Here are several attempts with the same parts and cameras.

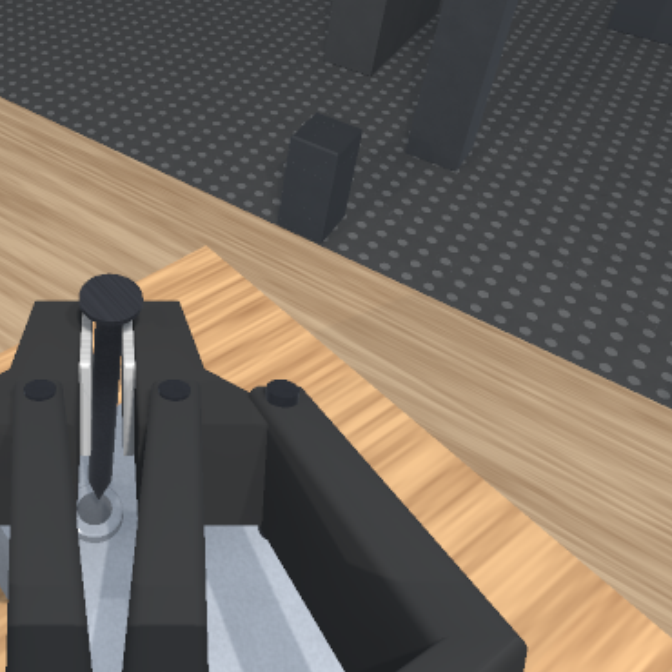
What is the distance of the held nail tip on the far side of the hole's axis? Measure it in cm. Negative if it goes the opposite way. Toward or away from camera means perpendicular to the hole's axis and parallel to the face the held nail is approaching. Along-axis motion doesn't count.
0.22
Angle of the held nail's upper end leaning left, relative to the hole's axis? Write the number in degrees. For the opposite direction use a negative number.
-2
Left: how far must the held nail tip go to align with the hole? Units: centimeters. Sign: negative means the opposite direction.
0.08
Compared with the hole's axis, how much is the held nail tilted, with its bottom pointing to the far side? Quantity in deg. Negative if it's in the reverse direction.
1
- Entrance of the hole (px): (94, 508)

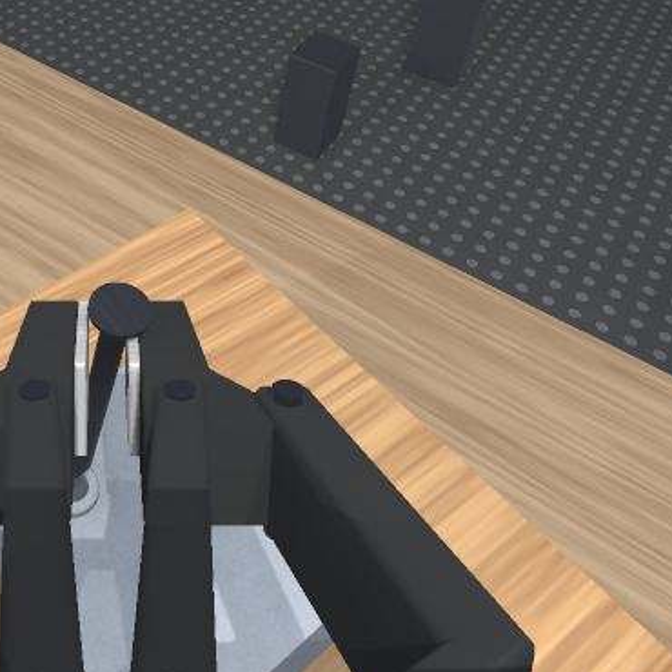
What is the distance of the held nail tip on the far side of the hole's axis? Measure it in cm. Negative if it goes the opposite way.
-0.16
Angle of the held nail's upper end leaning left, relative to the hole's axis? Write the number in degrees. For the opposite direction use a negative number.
-8
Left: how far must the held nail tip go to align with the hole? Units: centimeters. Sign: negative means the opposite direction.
0.08
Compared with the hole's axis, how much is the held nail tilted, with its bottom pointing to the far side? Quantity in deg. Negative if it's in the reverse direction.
1
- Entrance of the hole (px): (72, 486)

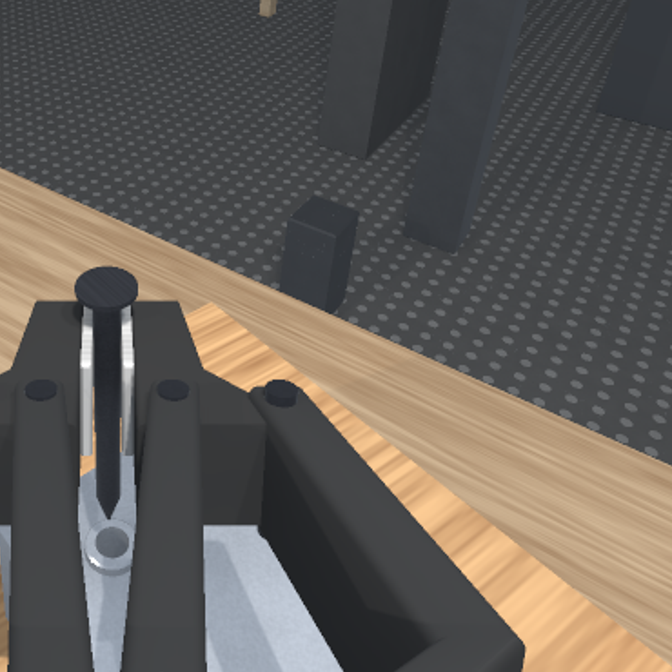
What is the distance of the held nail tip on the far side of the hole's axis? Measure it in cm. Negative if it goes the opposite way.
-0.16
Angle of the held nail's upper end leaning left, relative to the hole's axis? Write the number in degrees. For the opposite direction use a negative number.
0
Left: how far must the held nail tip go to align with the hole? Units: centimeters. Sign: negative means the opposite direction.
-0.07
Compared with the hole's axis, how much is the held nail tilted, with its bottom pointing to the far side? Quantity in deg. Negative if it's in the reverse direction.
0
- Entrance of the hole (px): (112, 542)

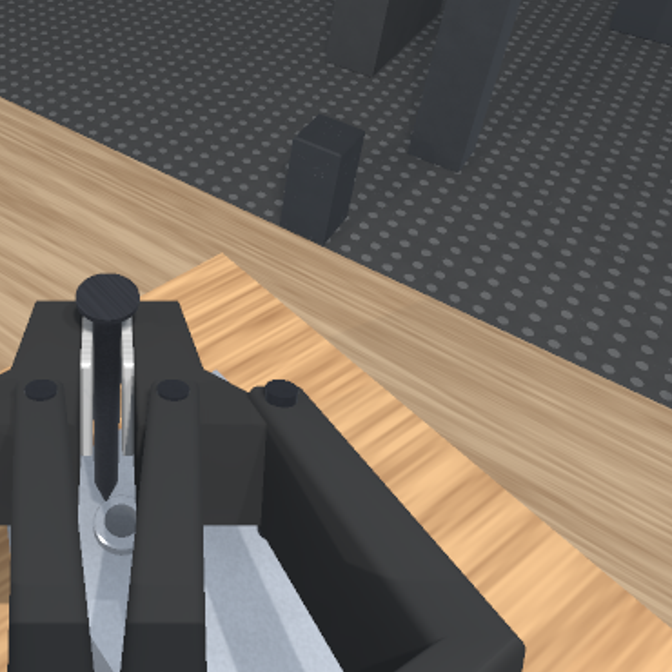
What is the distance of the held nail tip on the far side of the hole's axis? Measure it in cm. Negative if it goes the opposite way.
0.30
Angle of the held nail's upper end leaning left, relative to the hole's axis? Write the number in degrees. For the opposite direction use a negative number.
0
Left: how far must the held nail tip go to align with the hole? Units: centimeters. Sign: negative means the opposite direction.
-0.32
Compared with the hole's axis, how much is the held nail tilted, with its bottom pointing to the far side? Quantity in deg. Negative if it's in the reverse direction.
0
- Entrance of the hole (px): (121, 520)
